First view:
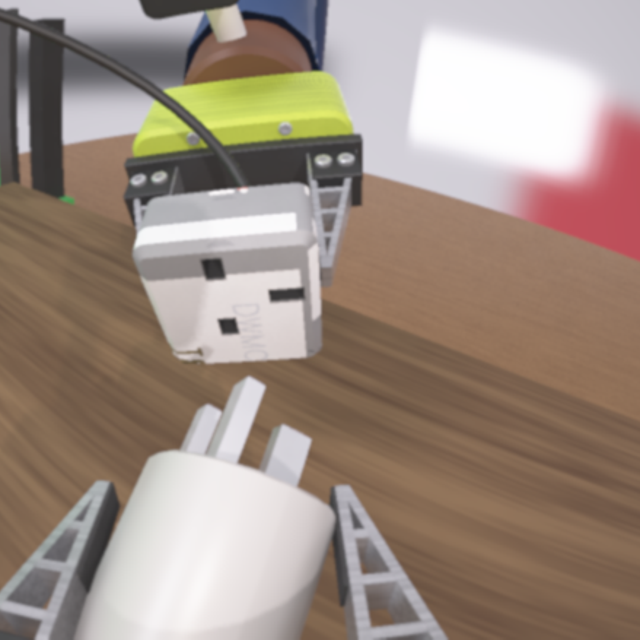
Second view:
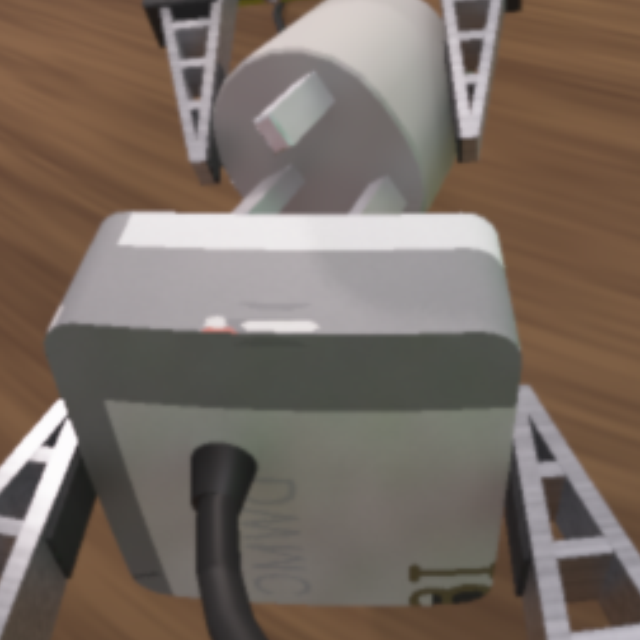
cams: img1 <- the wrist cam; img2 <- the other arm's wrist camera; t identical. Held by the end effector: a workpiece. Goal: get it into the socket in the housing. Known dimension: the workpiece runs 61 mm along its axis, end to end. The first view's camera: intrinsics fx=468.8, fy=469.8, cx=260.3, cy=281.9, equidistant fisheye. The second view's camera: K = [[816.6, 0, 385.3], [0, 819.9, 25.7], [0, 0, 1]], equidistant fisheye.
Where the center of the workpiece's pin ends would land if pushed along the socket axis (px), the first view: [265, 306]
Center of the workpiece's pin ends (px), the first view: [265, 417]
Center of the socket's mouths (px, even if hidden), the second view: [250, 330]
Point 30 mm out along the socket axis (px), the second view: [276, 202]
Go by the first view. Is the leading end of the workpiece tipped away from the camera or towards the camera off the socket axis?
Towards
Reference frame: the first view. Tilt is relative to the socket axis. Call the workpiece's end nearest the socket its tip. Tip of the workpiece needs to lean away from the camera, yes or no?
Yes
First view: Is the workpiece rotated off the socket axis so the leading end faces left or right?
Right
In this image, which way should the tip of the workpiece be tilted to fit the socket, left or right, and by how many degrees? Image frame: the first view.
Left, 18 degrees
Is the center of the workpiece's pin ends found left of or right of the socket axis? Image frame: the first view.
Right
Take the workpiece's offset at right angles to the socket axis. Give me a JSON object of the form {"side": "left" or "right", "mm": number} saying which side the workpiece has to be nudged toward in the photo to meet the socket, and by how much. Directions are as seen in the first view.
{"side": "left", "mm": 2.1}
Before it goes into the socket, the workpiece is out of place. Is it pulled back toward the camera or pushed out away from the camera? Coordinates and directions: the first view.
Pushed out
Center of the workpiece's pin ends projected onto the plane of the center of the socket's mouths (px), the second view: [241, 352]
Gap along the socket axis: 32.6 mm
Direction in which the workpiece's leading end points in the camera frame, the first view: [0.32, -0.73, 0.61]
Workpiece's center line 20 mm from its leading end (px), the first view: [234, 500]
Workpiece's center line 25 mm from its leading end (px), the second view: [328, 147]
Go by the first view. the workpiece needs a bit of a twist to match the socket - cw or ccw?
ccw
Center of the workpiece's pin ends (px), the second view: [270, 214]
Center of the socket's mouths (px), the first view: [257, 297]
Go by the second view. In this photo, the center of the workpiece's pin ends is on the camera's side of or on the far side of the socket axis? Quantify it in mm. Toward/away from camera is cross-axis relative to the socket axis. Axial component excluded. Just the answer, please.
4.1 mm to the far side
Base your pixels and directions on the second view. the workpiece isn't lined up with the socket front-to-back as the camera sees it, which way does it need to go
forward, toward the camera
